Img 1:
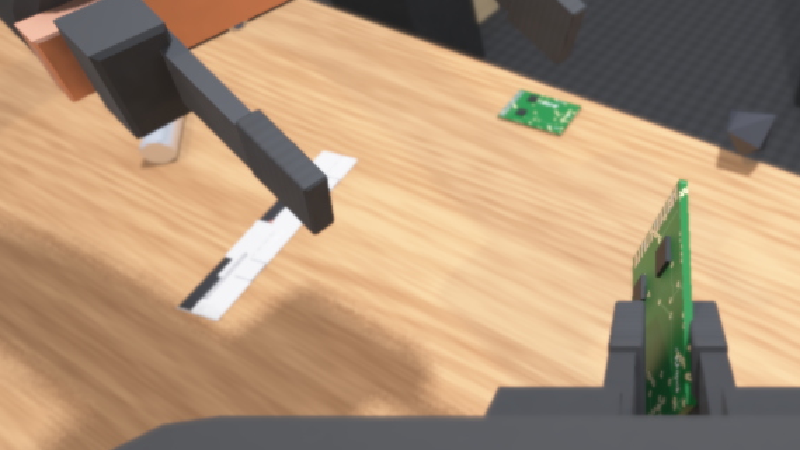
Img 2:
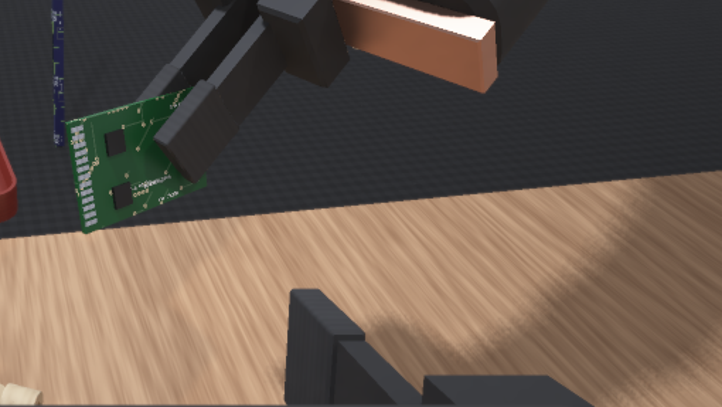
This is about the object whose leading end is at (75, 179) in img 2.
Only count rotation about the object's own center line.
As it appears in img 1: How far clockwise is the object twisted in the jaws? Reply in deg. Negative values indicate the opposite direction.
19.3
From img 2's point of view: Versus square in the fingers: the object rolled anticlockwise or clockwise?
anticlockwise
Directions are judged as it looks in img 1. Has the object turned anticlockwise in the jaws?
no
